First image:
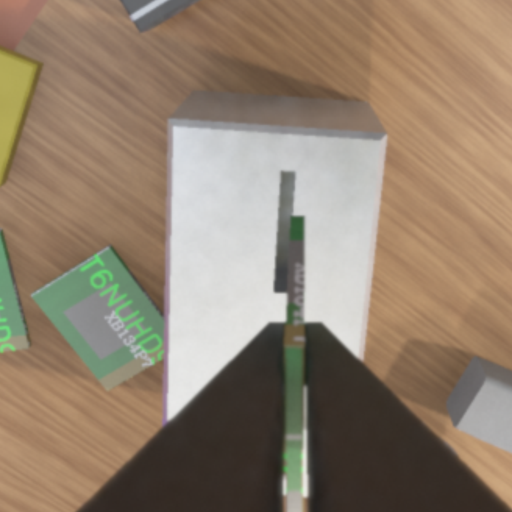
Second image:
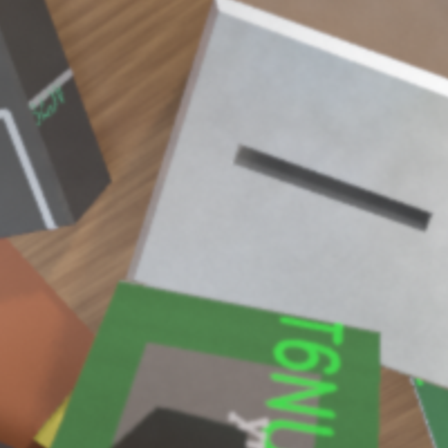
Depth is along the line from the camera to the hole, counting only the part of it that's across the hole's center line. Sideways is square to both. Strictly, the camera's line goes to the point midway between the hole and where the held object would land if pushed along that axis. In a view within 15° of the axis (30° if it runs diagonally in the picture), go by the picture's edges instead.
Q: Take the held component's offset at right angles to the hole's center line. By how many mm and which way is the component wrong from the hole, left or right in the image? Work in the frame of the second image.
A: 2.8 mm left
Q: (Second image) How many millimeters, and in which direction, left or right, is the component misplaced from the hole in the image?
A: 2.8 mm, left
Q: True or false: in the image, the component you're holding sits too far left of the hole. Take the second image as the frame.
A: True
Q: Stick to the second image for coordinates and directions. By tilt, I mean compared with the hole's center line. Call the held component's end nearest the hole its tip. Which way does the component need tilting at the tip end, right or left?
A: Right
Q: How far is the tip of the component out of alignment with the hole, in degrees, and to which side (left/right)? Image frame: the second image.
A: 8 degrees, left
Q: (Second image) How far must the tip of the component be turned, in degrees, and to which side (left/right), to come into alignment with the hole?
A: 8 degrees, right
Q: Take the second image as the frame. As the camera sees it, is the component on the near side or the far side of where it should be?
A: the near side
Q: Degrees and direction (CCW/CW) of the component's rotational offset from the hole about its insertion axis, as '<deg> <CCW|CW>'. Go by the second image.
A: 4 CCW
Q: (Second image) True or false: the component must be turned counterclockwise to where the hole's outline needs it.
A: False
